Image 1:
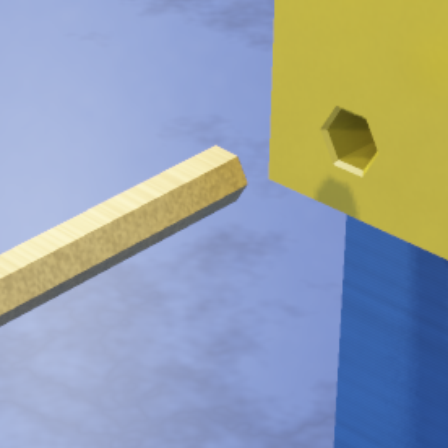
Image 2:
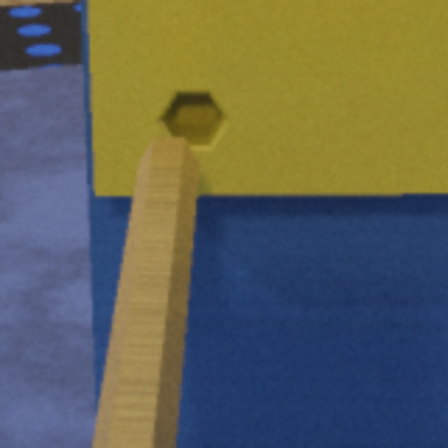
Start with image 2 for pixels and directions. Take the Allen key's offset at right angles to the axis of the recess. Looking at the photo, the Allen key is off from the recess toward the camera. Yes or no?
Yes

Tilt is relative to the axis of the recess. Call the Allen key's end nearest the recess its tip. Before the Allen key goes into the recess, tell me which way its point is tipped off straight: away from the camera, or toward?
Toward

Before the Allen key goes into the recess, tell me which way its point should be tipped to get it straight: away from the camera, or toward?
Away

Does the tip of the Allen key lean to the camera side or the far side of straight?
It leans to the camera side, by 2.1°.

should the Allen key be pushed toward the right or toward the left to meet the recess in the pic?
toward the right
